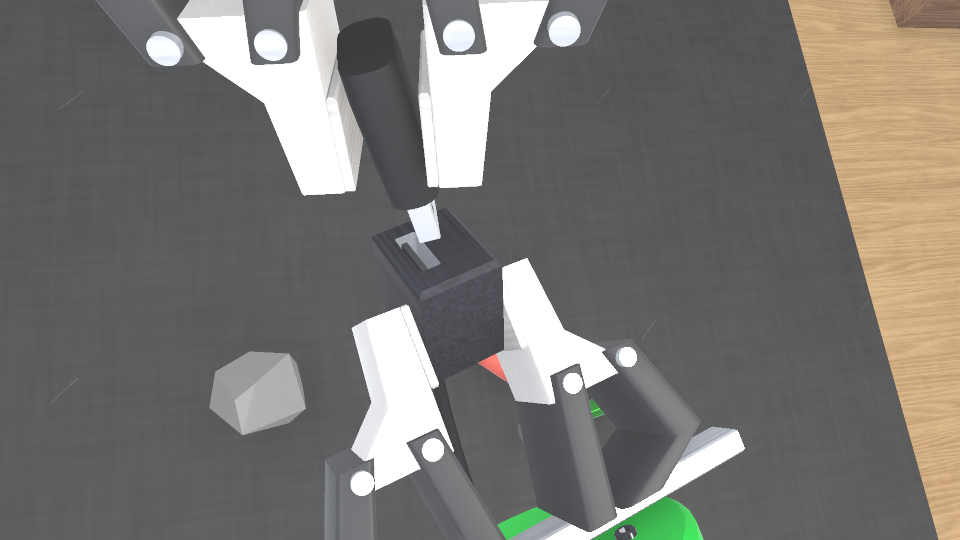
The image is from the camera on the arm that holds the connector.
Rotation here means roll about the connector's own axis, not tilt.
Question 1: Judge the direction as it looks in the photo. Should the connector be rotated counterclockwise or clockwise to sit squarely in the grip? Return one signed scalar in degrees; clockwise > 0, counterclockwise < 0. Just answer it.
6.1
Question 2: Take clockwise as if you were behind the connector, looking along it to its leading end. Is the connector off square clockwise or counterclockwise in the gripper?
Counterclockwise
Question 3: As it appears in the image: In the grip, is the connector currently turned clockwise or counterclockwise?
Counterclockwise
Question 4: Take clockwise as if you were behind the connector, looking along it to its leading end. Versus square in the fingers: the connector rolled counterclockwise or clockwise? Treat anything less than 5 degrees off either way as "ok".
Counterclockwise
